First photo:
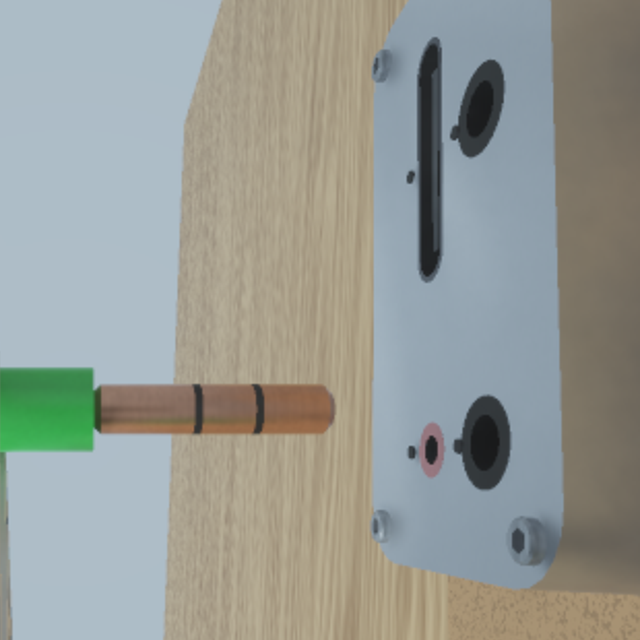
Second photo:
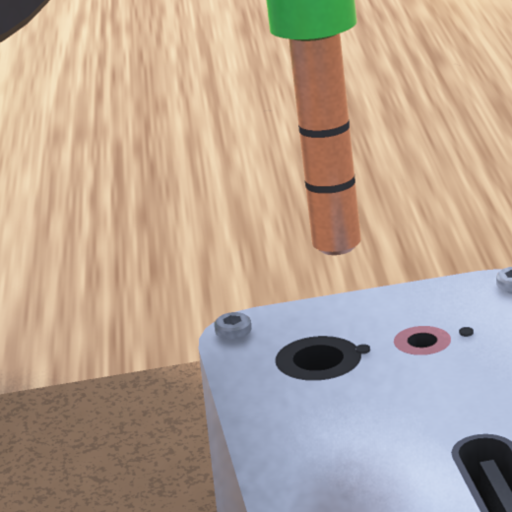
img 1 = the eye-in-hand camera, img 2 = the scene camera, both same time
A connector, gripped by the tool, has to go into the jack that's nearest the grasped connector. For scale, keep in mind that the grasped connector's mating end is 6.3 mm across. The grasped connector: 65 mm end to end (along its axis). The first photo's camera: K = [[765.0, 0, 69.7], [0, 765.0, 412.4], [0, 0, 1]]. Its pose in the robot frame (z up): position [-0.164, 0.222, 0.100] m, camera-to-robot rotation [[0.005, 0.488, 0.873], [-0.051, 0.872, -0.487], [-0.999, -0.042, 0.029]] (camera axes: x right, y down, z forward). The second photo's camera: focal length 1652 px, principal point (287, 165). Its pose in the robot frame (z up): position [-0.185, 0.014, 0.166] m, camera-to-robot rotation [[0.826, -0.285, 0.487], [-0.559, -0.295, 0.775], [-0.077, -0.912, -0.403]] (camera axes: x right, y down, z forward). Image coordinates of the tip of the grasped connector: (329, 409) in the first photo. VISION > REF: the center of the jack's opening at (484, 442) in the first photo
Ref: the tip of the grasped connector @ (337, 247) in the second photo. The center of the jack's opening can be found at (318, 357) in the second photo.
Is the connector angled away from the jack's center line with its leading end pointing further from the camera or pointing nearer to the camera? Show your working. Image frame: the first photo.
If it were straight, the connector would be seen about 73° from end-on
It's seen about 71° from end-on
Its rear end leans 73 - 71 = 2° nearer to the camera, so its leading end points further from the camera
So: further
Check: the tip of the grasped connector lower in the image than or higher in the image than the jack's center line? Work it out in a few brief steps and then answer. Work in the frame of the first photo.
Leading end at (329, 409), jack at (484, 442)
Gap along the axis ≈ 17.9 mm
Pushed straight in, it lands at (472, 415)
Its miss has a component of 26.8 px toward the top of the picture
Scale that way ≈ 8.06 px/mm
Offset = 26.8 / 8.06 = 3.3 mm
So: higher
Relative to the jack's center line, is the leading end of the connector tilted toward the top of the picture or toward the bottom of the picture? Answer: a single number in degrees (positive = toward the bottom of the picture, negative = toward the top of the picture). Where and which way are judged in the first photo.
-2
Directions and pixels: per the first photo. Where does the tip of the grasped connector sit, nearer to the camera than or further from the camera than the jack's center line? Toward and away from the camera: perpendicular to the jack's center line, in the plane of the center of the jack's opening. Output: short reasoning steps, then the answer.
The first photo: leading end at (329, 409), jack at (484, 442)
The second photo: leading end at (337, 247), jack at (318, 357)
Let g be the gap along the axis, d the offset away from the first photo's camera, and s the offset downward in the first photo
s ≈ -3.3 mm
In the first photo it looks 17.5 mm out along the axis: 0.89 g + 0.45 d + 0.01 s = 17.5
In the second photo it looks 3.6 mm across the axis (right is positive): 1.0 d - 0.06 s = 3.6
Solving: g = 18.0 mm, d = 3.4 mm
So: further
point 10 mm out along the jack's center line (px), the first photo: (401, 439)
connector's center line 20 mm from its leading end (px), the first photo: (171, 409)
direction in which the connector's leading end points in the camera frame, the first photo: [1.00, 0.00, 0.00]
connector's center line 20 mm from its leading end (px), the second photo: (321, 102)
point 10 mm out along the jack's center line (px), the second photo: (313, 292)
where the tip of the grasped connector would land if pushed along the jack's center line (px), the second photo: (346, 367)
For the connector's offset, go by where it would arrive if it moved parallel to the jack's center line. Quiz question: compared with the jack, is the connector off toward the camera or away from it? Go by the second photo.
Toward it
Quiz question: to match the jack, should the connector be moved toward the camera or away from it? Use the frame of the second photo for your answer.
Away from it
